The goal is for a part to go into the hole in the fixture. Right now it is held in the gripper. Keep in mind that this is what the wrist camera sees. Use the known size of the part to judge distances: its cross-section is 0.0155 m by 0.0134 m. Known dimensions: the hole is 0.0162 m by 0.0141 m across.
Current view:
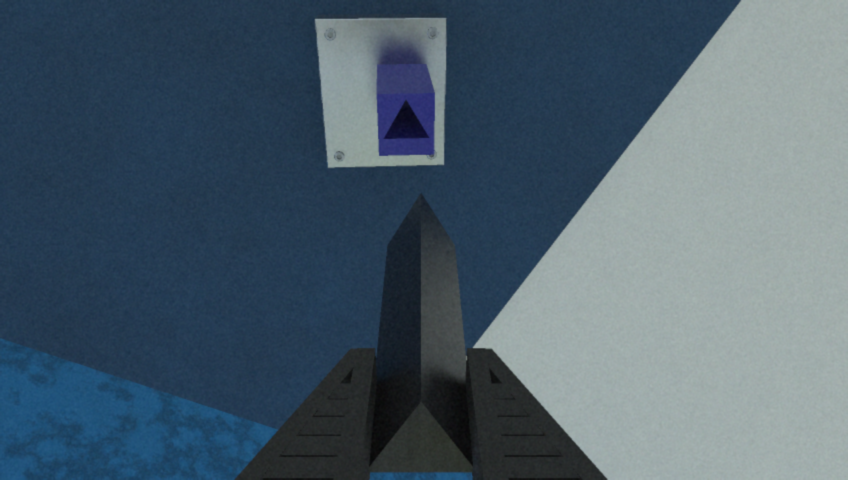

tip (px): x=421, y=228
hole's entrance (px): x=406, y=125
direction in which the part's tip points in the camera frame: [0.00, -0.49, 0.87]
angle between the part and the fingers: 0°
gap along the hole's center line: 79.4 mm
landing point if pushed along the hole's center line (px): x=406, y=115

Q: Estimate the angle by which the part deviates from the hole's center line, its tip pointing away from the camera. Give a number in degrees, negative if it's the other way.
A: +1

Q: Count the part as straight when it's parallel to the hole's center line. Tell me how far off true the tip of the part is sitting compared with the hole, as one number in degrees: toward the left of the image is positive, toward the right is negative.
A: -4°

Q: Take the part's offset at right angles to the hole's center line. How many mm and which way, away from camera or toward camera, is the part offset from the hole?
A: 3.5 mm toward the camera.

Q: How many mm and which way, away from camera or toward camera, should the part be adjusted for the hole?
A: 3.5 mm away from the camera.

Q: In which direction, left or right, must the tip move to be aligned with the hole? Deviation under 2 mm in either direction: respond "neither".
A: neither
